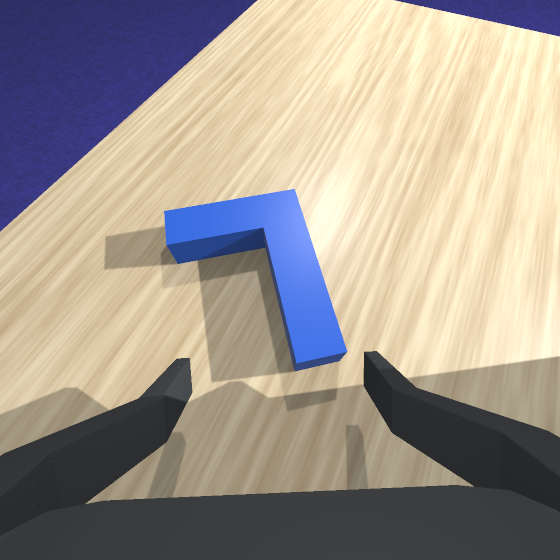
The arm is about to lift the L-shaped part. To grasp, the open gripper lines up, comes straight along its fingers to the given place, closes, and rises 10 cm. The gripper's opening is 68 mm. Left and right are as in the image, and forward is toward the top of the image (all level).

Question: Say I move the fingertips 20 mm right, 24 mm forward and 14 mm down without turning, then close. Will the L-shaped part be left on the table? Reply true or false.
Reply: false

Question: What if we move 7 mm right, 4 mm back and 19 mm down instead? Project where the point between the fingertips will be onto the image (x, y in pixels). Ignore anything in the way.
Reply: (294, 388)

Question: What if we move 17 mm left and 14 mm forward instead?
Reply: (235, 338)

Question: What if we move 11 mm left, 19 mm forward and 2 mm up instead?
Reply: (250, 325)

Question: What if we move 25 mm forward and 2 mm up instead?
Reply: (278, 311)

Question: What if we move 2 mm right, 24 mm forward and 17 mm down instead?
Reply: (282, 327)
